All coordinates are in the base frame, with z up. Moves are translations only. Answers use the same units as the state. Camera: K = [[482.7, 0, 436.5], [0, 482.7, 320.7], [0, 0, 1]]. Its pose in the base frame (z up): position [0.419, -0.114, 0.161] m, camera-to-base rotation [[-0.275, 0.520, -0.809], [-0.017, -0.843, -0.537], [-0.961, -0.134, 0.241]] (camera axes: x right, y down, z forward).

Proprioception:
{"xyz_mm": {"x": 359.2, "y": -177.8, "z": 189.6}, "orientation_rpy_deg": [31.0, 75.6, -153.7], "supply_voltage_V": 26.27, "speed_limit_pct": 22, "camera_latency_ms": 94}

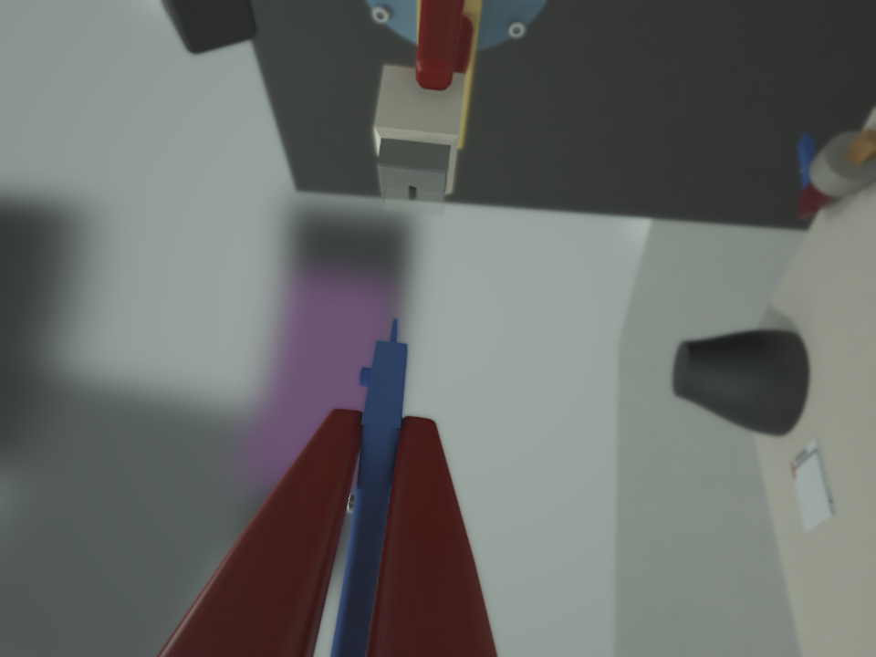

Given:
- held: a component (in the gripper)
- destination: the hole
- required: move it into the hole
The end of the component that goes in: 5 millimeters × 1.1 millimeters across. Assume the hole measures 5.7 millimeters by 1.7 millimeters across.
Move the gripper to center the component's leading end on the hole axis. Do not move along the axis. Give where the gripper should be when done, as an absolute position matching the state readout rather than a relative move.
{"x": 359.2, "y": -177.8, "z": 189.6}
